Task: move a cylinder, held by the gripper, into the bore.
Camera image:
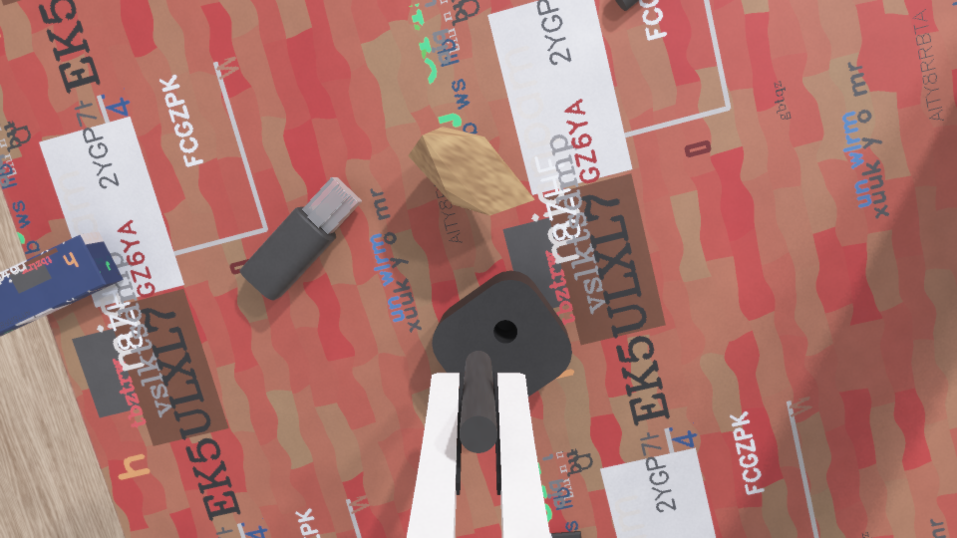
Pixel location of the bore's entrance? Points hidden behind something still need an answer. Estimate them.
[505, 331]
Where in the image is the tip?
[478, 363]
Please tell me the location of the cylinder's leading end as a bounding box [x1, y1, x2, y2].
[465, 350, 491, 376]
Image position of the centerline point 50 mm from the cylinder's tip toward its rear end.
[478, 416]
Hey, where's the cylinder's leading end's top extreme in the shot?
[478, 350]
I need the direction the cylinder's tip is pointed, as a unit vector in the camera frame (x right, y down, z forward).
[0.00, -0.08, 1.00]
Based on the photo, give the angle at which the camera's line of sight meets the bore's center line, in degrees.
14°
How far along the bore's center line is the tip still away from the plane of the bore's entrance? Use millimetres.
Can't tell exactly from nearly end-on: roughly 6 to 28 mm. A side view would help.
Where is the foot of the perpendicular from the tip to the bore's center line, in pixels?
[504, 351]
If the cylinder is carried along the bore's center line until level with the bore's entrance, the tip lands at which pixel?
[482, 342]
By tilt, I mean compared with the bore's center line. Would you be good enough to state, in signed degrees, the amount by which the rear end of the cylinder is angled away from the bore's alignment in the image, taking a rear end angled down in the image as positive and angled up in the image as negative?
-4°
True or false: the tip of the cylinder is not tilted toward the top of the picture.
True
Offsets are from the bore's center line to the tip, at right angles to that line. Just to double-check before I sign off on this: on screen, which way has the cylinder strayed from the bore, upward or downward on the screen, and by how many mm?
Downward, 3.5 mm
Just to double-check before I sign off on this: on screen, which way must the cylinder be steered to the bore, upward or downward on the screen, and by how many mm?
Upward, 3.5 mm
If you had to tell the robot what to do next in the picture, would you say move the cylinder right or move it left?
I'd say move it right.
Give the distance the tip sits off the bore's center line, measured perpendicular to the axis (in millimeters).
8.1 mm
